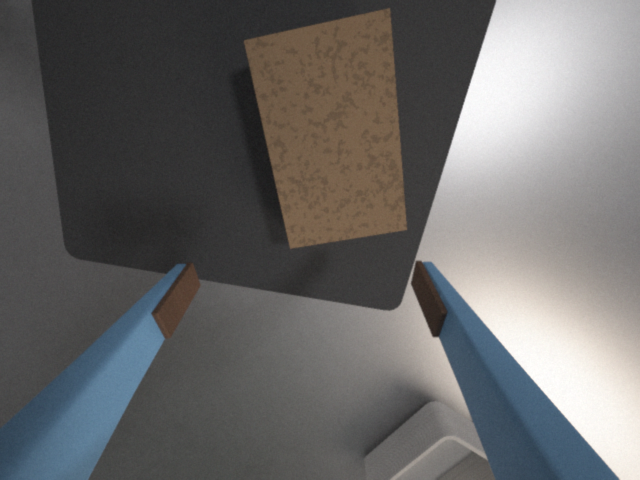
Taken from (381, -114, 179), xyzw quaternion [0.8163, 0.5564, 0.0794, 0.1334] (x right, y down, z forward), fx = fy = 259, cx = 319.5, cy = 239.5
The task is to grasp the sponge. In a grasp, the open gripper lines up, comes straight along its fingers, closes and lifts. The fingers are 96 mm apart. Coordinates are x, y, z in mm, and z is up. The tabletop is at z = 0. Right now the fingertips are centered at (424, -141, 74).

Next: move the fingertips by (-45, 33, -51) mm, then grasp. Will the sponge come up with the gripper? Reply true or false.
true
